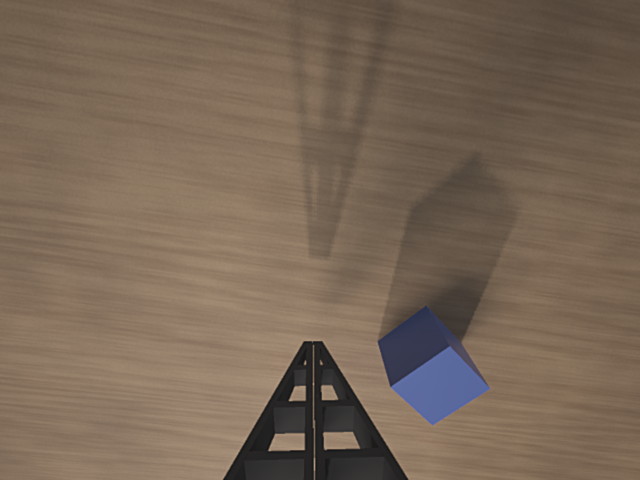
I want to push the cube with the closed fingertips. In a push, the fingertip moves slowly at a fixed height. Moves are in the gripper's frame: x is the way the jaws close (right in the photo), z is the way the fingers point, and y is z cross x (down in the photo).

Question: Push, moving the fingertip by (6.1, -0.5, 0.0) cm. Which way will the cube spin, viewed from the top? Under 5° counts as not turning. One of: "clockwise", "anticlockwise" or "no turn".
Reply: clockwise

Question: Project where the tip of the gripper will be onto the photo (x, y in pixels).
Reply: (456, 332)

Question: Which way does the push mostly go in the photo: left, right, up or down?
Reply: right

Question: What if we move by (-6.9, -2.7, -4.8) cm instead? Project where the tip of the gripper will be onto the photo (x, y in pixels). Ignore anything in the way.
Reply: (49, 383)
